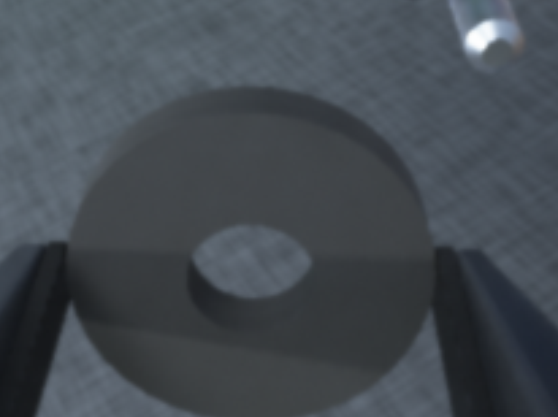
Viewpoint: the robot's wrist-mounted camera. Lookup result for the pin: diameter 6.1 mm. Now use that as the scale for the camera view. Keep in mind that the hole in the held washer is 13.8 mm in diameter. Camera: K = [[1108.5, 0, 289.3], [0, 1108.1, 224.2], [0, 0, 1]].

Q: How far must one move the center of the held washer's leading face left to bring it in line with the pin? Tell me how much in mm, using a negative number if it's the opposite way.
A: -28.7
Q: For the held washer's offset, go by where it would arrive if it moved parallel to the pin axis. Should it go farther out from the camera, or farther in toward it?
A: Farther in toward the camera, 17.6 mm.
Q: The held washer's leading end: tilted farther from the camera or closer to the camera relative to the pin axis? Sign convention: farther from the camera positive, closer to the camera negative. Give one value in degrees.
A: 4.0
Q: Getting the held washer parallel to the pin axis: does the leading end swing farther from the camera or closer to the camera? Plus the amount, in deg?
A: 4.0° closer
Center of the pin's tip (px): (497, 52)
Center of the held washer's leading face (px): (252, 246)
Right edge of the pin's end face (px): (513, 50)
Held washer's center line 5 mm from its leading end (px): (251, 271)
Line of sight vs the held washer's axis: 31.9°
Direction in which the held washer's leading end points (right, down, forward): [0.00, -0.51, 0.86]
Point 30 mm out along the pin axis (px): (557, 215)
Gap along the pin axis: 3.9 mm
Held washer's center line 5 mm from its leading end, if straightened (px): (251, 273)
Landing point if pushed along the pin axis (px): (253, 226)
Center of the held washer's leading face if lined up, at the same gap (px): (503, 70)
